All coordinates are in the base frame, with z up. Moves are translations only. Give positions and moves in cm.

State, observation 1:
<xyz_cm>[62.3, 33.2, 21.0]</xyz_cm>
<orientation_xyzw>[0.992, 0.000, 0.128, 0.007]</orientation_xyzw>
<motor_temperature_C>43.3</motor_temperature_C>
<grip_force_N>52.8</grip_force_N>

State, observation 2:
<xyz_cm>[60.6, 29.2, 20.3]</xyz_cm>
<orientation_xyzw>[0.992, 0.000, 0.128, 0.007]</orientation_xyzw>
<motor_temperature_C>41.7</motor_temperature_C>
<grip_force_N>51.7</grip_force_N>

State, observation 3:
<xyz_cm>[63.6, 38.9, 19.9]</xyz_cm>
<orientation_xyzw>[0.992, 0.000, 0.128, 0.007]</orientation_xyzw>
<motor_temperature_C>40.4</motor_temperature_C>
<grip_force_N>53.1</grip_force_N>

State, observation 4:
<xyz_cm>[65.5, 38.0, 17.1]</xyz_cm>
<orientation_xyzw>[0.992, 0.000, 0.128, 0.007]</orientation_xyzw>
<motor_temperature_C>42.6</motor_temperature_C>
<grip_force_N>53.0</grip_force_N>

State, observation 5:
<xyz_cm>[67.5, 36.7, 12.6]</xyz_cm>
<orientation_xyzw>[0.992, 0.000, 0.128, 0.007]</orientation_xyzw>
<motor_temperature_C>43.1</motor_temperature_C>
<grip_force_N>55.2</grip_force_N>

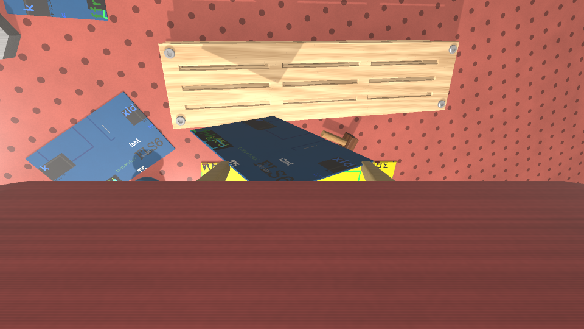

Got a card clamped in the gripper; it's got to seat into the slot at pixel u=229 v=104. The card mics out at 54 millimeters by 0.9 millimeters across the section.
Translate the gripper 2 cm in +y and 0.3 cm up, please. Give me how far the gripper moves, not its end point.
[0.0, 2.0, 0.3]
